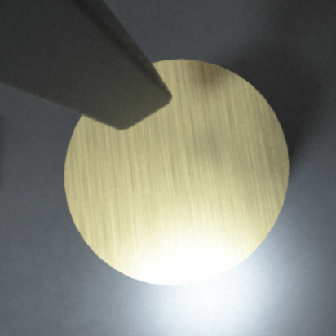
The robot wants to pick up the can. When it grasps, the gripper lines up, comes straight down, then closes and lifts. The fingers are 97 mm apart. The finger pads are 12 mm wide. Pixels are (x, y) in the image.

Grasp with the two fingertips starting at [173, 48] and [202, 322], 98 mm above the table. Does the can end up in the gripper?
Yes
